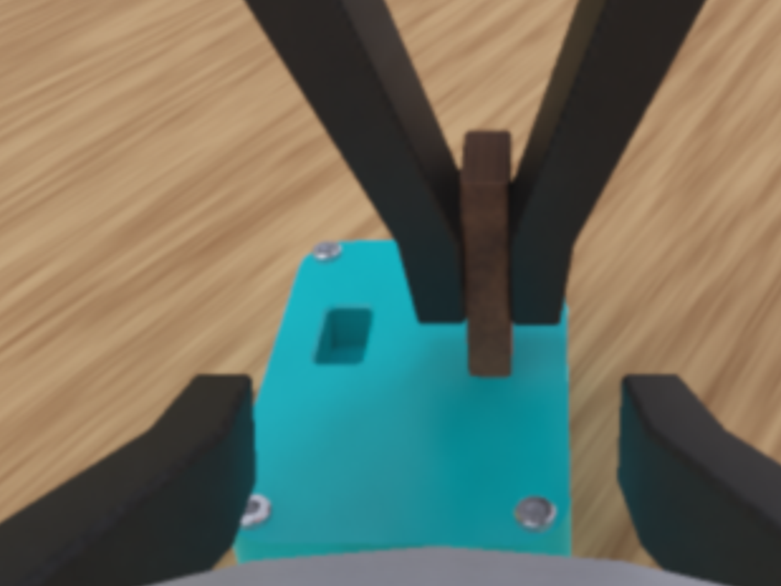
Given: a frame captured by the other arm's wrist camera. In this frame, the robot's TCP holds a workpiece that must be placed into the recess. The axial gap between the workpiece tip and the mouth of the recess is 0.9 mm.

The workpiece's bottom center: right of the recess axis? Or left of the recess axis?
Right
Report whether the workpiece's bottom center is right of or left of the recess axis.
Right
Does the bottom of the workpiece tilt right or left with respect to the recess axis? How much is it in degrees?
Left, 1.4°
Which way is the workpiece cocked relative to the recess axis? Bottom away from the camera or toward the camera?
Away
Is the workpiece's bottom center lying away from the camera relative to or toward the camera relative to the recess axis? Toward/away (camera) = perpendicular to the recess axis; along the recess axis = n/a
Toward
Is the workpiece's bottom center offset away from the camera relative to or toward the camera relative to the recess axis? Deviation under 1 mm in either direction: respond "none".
Toward
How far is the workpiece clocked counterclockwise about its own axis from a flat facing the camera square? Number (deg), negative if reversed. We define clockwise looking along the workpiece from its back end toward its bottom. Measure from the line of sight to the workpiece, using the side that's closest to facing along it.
-3.4
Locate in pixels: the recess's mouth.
(344, 333)
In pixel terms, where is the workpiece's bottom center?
(491, 347)
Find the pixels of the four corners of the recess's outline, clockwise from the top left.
(327, 305), (374, 305), (362, 362), (311, 363)
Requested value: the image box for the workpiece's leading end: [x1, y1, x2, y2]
[468, 319, 513, 378]
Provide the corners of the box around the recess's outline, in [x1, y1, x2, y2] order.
[311, 305, 374, 363]
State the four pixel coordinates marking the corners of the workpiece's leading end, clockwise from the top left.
(472, 319), (513, 319), (511, 378), (468, 377)
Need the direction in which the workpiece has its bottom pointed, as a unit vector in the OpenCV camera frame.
[0.05, 0.79, 0.61]
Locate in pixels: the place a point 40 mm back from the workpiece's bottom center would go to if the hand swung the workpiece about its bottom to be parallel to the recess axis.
(478, 161)
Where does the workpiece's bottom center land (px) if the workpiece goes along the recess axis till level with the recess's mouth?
(491, 351)
